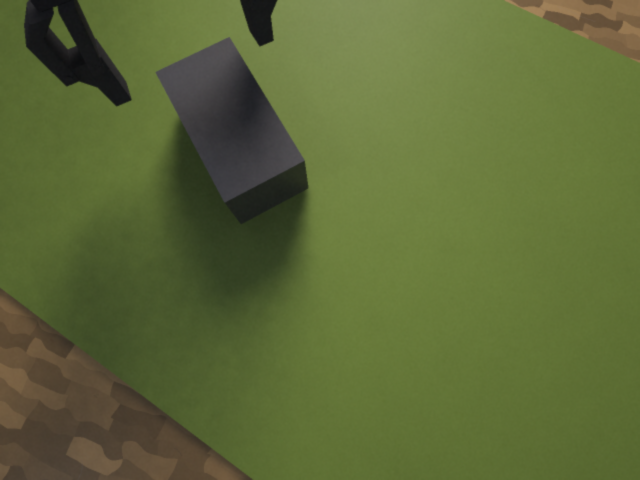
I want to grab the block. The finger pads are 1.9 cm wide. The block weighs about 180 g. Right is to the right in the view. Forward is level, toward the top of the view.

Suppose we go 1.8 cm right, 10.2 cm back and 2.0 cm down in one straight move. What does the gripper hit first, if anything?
The block
